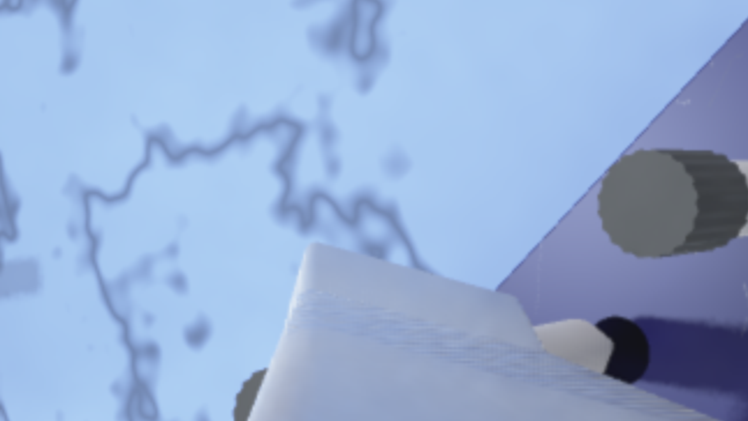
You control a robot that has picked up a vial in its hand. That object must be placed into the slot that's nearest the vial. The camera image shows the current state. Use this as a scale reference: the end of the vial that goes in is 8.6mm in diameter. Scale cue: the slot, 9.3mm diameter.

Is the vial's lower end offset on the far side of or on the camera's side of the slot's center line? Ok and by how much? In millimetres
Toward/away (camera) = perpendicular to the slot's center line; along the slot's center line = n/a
Far side, 0.6 mm
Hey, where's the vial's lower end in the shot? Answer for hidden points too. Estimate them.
x=605, y=345
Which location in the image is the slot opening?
x=617, y=351
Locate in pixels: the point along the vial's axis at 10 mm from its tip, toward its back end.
x=567, y=355
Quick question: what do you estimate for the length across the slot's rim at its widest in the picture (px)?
72 px
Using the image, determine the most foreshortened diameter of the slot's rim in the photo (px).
63 px
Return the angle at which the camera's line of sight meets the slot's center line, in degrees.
28.0°
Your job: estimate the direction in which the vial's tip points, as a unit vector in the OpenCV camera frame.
[0.60, -0.07, 0.80]
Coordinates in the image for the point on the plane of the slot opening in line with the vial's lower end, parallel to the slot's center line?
x=611, y=344
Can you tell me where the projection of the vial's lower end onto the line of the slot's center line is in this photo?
x=611, y=352
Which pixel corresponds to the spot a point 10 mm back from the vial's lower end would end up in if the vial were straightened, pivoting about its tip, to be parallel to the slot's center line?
x=567, y=355
